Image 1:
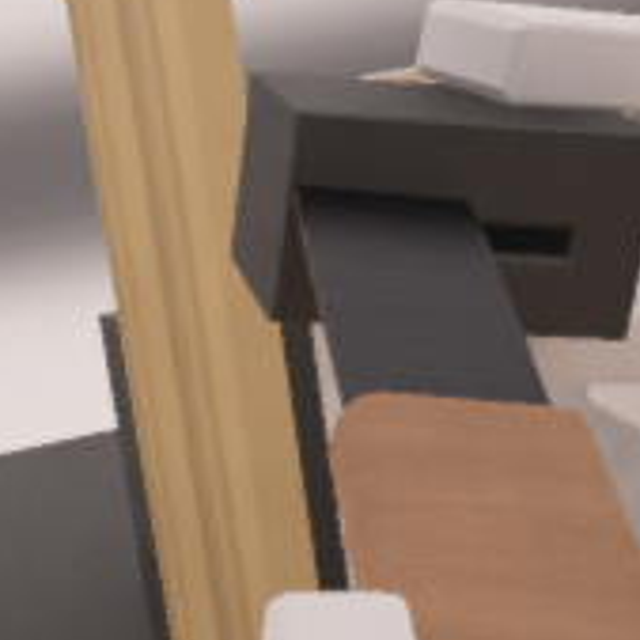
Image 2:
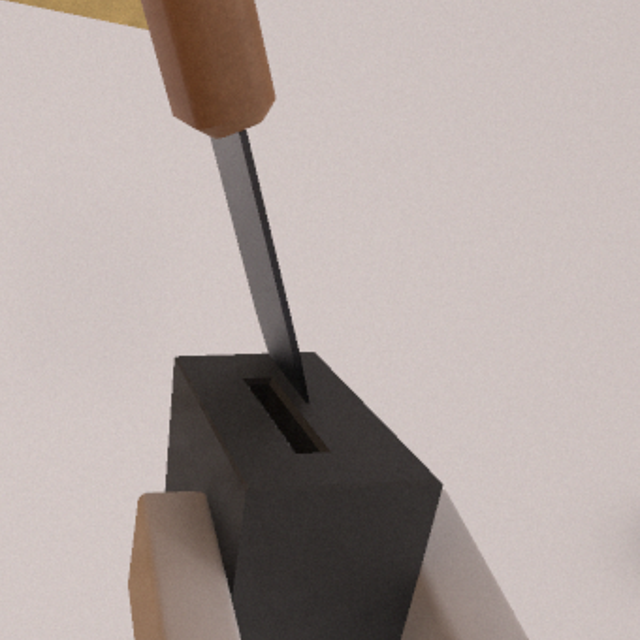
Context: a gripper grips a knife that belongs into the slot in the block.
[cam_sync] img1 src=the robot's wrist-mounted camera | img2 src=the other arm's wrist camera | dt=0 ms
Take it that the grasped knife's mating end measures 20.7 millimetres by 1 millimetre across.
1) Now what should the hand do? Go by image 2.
Tilt the knife's back end 19° to the right and 7° further from the camera, pivoting on its tip. Shift the knife 12.7 mm nearer to the camera. Then guide it straight in.
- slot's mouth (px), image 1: (475, 239)
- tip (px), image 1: (381, 194)
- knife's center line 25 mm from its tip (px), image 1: (422, 326)
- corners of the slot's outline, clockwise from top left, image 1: (379, 219), (575, 231), (569, 259), (375, 248)
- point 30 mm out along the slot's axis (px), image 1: (568, 315)
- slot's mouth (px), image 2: (282, 411)
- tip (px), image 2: (287, 376)
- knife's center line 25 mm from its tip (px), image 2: (250, 230)
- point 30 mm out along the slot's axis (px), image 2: (313, 202)
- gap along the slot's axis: 0.3 mm
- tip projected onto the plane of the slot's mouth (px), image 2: (287, 377)
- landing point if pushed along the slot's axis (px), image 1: (380, 193)
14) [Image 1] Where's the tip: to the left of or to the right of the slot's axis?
left
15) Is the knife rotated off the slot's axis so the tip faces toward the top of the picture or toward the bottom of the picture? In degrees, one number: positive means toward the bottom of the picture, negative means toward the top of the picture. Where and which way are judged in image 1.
-20
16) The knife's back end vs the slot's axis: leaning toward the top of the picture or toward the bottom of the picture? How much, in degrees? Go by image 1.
20° down
